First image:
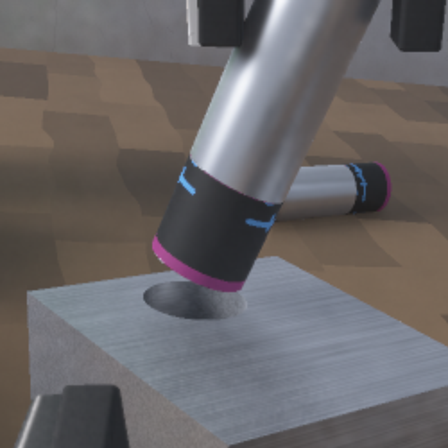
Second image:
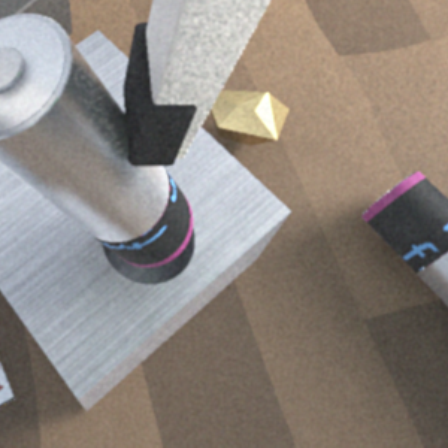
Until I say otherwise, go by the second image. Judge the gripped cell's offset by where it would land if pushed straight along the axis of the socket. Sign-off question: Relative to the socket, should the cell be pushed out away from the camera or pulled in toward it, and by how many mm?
In toward the camera, 1.0 mm
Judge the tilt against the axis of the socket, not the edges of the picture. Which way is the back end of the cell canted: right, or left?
It's canted left.
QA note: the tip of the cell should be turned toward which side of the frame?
Left
